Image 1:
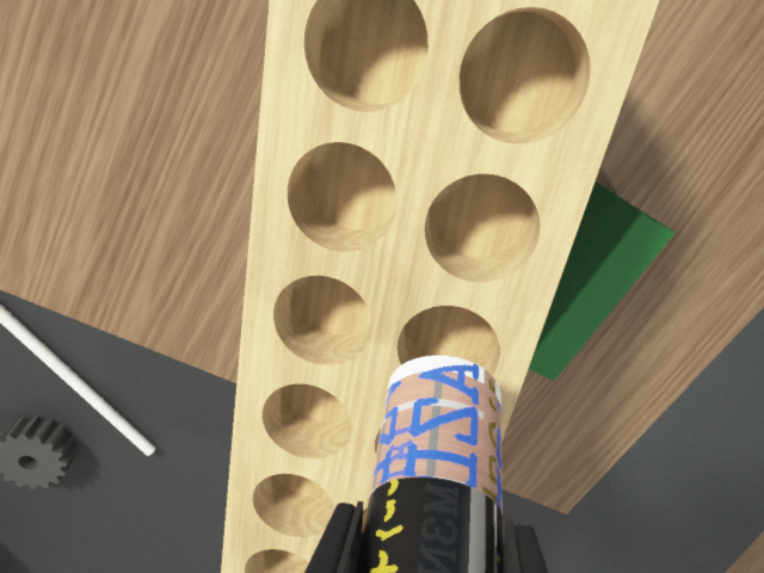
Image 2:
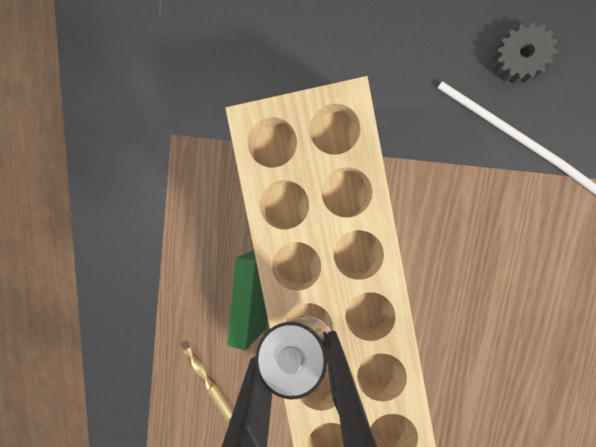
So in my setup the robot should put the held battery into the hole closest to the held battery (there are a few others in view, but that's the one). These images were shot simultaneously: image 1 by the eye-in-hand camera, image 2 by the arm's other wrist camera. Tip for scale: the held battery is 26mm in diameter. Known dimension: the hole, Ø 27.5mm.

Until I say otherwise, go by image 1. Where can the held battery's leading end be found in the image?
[443, 391]
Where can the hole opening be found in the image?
[447, 351]
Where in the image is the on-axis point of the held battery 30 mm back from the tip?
[433, 515]
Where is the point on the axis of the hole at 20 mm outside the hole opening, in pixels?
[445, 394]
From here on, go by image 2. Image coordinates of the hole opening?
[308, 327]
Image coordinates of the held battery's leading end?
[308, 343]
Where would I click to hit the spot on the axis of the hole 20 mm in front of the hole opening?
[307, 341]
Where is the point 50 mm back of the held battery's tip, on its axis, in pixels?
[290, 359]
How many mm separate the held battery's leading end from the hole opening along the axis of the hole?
20.4 mm
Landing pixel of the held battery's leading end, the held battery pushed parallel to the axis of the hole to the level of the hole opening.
[309, 328]
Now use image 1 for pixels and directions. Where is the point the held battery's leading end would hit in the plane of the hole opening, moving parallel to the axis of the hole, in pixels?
[446, 348]
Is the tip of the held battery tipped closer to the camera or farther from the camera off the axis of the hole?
Closer
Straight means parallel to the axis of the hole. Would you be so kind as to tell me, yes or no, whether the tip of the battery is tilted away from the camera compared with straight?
No
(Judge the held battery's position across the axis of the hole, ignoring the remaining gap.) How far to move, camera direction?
1.0 mm away from the camera.
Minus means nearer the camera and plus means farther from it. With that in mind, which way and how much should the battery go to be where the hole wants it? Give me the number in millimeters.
+1.0 mm
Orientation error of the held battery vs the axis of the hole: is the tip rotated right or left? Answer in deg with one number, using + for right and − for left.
1
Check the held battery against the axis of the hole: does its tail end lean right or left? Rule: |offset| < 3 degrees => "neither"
neither
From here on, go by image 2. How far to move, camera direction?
0.8 mm toward the camera.
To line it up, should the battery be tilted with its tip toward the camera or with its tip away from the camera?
Tilt it 16° with its tip toward the camera.
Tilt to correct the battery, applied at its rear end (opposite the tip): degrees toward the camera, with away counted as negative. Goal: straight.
-16°
